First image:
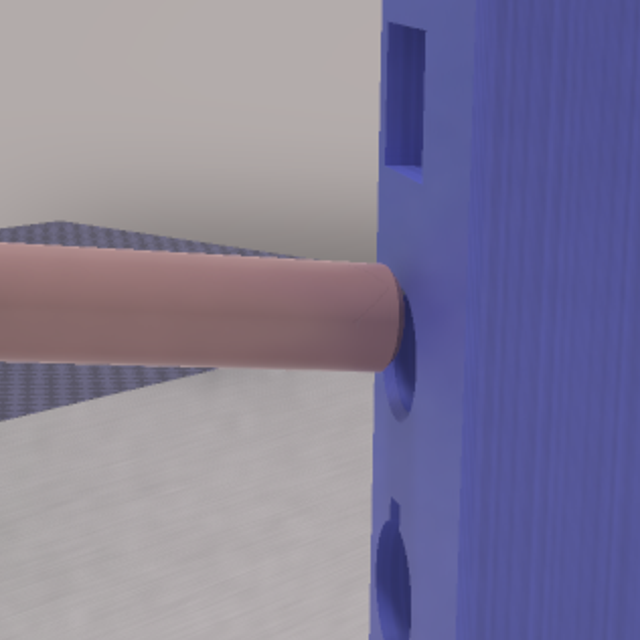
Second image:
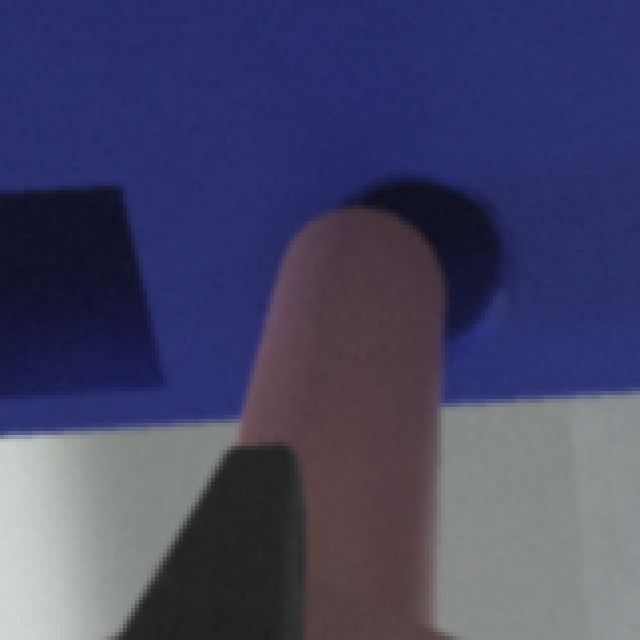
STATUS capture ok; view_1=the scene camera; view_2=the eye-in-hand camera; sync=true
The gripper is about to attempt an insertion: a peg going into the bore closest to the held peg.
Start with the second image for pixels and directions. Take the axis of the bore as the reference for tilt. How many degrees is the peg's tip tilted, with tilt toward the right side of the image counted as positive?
4°

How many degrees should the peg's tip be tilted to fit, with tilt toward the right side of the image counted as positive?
-4°

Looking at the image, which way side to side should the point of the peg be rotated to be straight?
Left

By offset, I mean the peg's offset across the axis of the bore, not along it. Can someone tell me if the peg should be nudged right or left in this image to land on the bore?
It should be nudged right.

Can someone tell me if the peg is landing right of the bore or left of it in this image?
It's landing left of it.

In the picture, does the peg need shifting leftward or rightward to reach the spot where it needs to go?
It needs shifting rightward.

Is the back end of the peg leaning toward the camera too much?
Yes

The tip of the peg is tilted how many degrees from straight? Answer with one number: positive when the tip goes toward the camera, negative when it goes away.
-6°

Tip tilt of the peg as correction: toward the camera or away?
As correction, the tip should be tilted 6° toward the camera.
